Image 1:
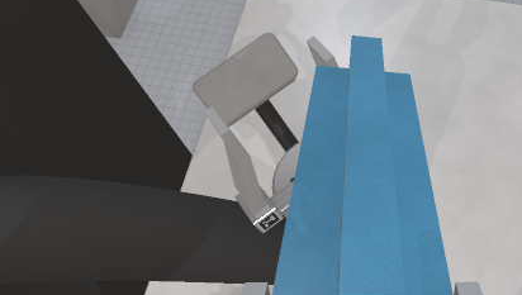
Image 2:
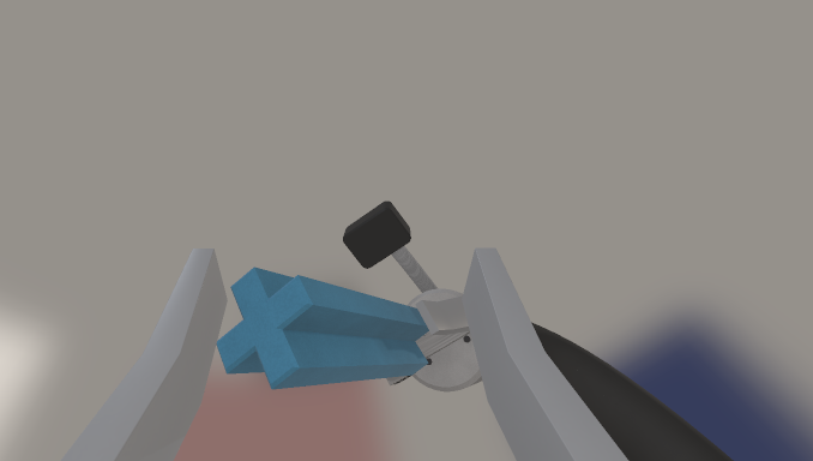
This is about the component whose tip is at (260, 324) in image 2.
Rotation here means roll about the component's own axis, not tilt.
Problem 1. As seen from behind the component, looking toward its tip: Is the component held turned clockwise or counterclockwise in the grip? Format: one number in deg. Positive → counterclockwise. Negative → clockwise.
-5
